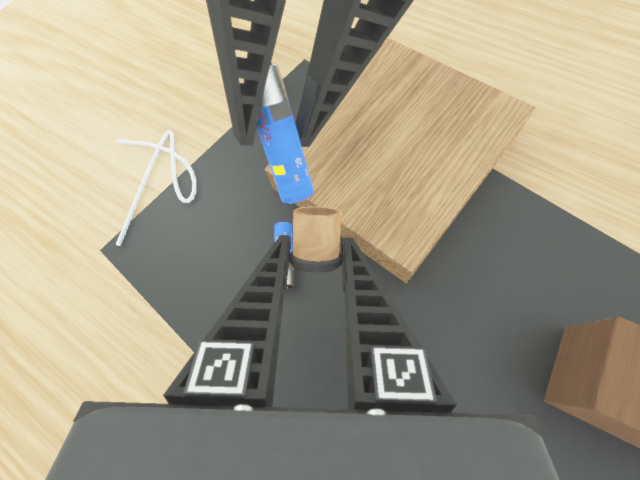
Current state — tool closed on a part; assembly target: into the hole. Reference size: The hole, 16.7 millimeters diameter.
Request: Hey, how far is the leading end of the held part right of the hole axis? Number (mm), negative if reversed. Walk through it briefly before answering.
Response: Tip at [298, 196], hole at [317, 211]
Gap along the axis ≈ 6.0 mm
Pushed straight in, it lands at [297, 210]
Its miss has a component of 19.7 px left
Scale that way ≈ 2.34 px/mm
Offset = 19.7 / 2.34 = 8.4 mm
So: -8.4

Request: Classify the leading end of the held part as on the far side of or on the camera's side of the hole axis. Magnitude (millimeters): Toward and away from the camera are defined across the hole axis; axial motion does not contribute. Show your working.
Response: Tip at [298, 196], hole at [317, 211]
Gap along the axis ≈ 6.0 mm
Pushed straight in, it lands at [297, 210]
Its miss has a component of 0.2 px towards the camera
Scale that way ≈ 0.47 px/mm
Offset = 0.2 / 0.47 = 0.4 mm
So: Camera's side, 0.4 mm

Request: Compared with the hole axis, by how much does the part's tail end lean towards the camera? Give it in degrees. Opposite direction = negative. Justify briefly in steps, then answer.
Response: If it were straight, the part would be seen about 81° from end-on
It's seen about 70° from end-on
Its tail end leans 81 - 70 = 11° towards the camera, so its tip points away from the camera
So: 11

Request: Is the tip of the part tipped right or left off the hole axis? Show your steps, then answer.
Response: Tip at [298, 196]
30 mm back along its center line: [275, 125]
If it were straight, that would be at [299, 121]
The difference has a component of 22.7 px left
At about 2.58 px/mm, that's 22.7 / 2.58 = 8.8 mm
Its tail end leans asin(8.8 / 30) = 17° that way, so its tip points right
So: Right
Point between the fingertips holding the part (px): [273, 141]
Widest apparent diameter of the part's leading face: 34 px
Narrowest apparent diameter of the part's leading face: 12 px
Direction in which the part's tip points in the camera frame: [0.25, 0.85, 0.46]
